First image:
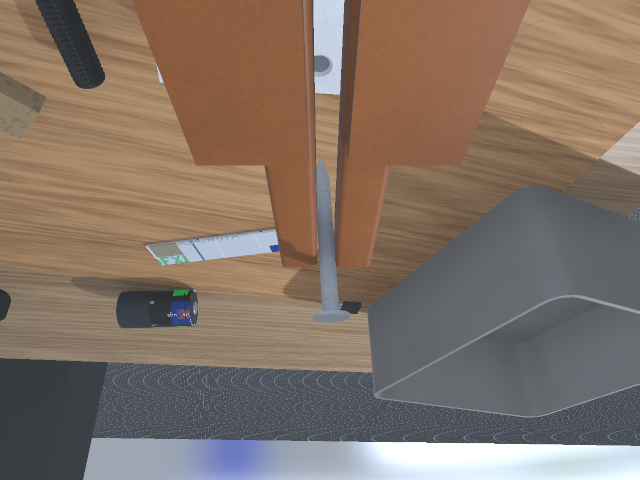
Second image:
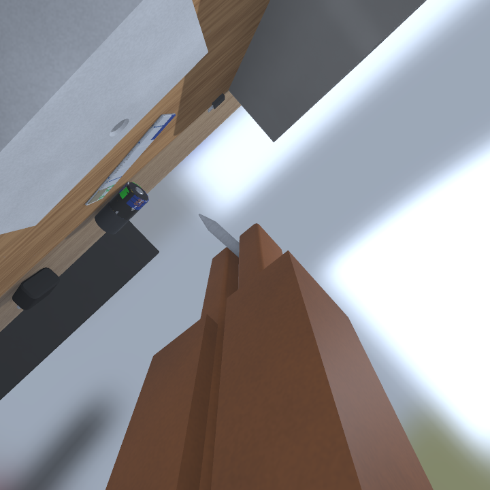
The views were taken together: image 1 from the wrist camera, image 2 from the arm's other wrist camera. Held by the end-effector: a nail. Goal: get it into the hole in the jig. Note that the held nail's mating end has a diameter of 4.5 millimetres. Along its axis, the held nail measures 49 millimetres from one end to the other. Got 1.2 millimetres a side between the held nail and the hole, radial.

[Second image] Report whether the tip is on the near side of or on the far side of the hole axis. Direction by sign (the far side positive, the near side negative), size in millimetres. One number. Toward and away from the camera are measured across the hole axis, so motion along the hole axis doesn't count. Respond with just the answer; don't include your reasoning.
1

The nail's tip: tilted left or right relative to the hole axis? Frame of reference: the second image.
Left

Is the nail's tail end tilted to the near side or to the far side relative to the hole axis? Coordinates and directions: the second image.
Far side

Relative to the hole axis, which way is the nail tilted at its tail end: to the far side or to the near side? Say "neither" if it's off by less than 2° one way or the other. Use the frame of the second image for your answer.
Far side
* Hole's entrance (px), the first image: (319, 65)
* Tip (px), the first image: (320, 158)
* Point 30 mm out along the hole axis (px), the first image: (321, 127)
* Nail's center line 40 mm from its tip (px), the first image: (329, 285)
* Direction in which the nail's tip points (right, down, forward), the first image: [-0.06, -0.93, 0.37]
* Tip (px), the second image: (199, 214)
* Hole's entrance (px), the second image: (119, 127)
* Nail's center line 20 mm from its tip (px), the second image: (236, 247)
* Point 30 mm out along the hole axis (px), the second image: (177, 189)
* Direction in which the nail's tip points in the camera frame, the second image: [-0.70, -0.64, -0.32]
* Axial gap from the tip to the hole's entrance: 42 mm
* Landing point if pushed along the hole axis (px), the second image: (119, 129)
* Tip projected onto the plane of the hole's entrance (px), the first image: (317, 68)
